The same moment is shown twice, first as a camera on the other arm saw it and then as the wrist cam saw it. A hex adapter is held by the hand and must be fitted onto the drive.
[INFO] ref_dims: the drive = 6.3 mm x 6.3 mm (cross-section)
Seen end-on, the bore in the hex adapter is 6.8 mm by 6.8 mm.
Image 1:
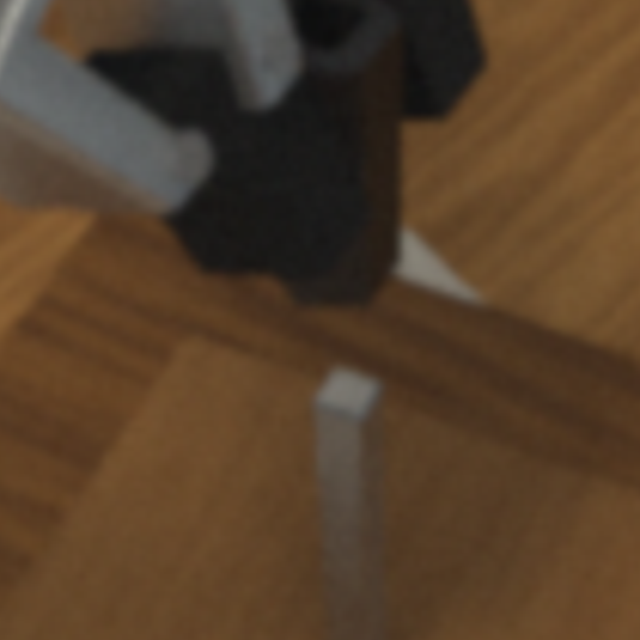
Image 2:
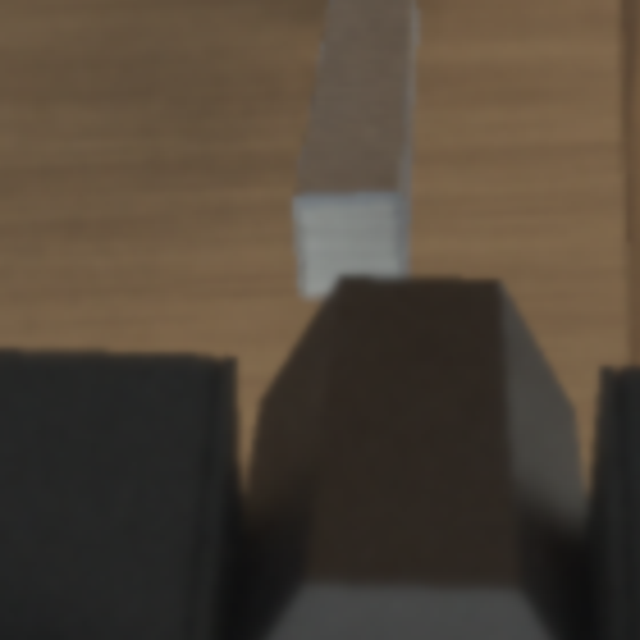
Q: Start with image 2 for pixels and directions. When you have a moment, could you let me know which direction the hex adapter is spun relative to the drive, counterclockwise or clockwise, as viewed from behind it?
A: Clockwise
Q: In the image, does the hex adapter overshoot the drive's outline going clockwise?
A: Yes.
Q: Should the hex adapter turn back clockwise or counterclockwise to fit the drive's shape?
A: counterclockwise
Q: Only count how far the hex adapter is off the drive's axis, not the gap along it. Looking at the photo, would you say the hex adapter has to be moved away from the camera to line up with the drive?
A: Yes
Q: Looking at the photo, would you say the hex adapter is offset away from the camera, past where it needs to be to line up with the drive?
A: No
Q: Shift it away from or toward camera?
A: Away
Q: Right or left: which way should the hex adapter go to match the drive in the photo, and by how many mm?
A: Left, 4.0 mm
